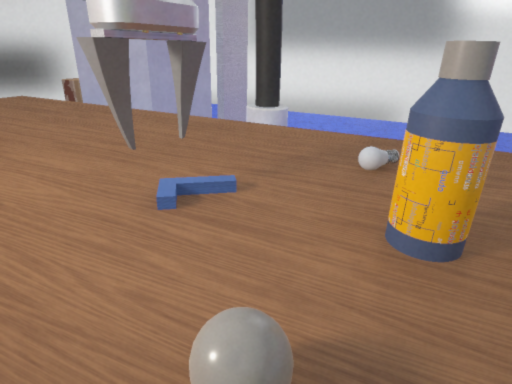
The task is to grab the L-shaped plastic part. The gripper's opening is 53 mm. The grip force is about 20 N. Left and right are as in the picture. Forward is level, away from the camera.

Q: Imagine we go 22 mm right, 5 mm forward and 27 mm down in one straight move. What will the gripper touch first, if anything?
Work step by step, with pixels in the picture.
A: Path of the gripper's tip: (159, 143) to (184, 168)
Height above the table: 47 mm to 21 mm
Nothing is in the way.
Answer: Nothing
